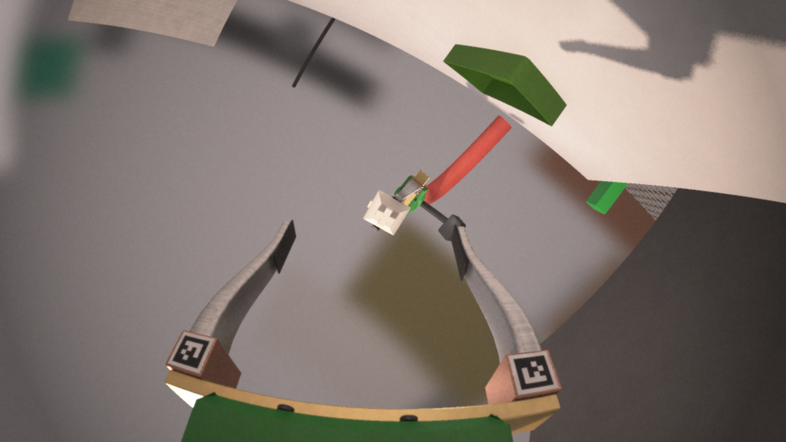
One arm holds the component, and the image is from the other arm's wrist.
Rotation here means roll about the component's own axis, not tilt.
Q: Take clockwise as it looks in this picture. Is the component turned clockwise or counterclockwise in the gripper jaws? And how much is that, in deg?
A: counterclockwise, 7.0 degrees
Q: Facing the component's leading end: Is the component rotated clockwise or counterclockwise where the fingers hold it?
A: counterclockwise
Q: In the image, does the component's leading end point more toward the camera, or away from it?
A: toward
